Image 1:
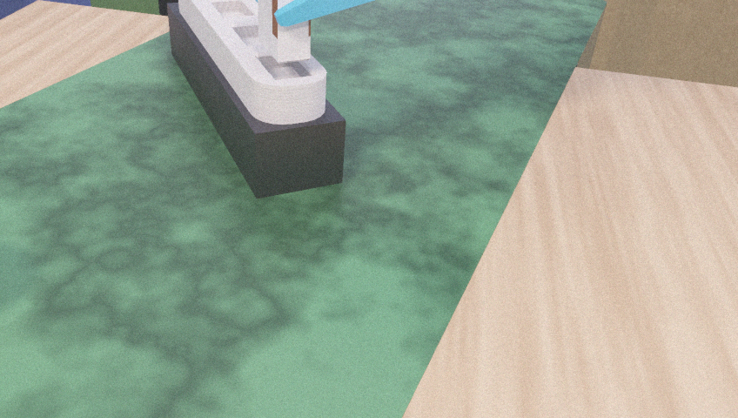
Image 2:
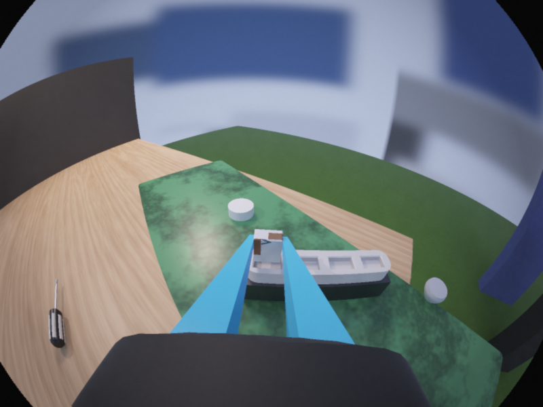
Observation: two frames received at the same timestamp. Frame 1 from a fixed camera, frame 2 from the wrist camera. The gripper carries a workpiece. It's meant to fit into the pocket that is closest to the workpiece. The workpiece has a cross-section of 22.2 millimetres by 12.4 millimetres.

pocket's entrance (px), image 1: [284, 64]
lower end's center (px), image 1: [283, 51]
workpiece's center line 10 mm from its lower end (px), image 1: [283, 25]
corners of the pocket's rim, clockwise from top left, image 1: [256, 54], [291, 50], [313, 74], [276, 78]
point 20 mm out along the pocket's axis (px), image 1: [284, 12]
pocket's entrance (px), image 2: [267, 261]
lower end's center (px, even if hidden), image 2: [267, 257]
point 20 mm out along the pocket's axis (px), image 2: [268, 245]
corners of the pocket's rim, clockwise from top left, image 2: [254, 254], [281, 256], [281, 268], [253, 266]
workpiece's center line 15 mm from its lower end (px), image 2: [267, 245]
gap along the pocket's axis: 5.2 mm
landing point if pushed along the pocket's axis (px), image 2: [266, 261]
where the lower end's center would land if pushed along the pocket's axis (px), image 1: [283, 64]
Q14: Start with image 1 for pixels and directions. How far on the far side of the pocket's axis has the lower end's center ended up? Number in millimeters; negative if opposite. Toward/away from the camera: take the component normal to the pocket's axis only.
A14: -0.9
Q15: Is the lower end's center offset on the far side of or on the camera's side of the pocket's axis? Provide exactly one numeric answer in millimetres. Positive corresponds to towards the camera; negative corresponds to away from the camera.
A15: 0.9
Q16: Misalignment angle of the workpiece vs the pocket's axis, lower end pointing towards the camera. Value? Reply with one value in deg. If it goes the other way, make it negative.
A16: 0.3
